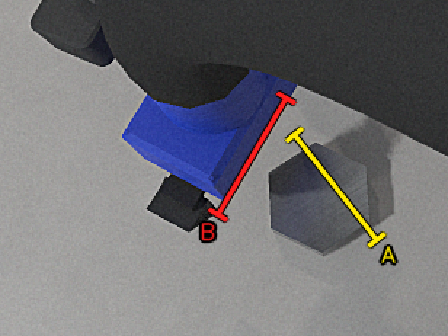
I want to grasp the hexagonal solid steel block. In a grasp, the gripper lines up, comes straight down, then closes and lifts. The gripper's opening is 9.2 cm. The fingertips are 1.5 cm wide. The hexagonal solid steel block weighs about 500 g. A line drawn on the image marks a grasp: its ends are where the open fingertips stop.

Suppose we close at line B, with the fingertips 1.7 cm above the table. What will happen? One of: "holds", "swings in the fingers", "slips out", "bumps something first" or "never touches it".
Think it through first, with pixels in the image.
Open fingertips: [218, 214] and [286, 98]
Way in: clear.
Between the pads: nothing. They close 0.8 cm to the side of it.
Answer: never touches it
